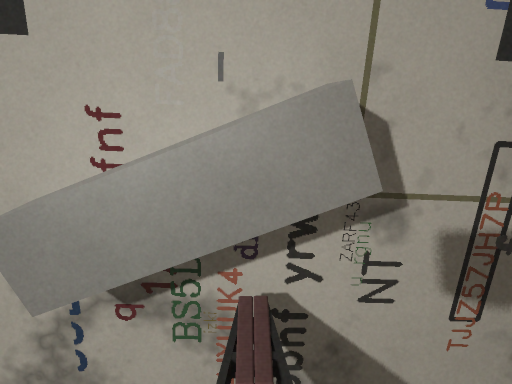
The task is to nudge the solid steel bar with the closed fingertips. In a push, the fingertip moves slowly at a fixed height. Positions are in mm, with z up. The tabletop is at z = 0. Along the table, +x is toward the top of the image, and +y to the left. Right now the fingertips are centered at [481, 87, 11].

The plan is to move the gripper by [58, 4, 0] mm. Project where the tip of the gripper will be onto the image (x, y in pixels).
[241, 170]

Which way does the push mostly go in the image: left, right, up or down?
up

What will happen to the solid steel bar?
It slides, and turns counterclockwise by about 20° (seen from above).
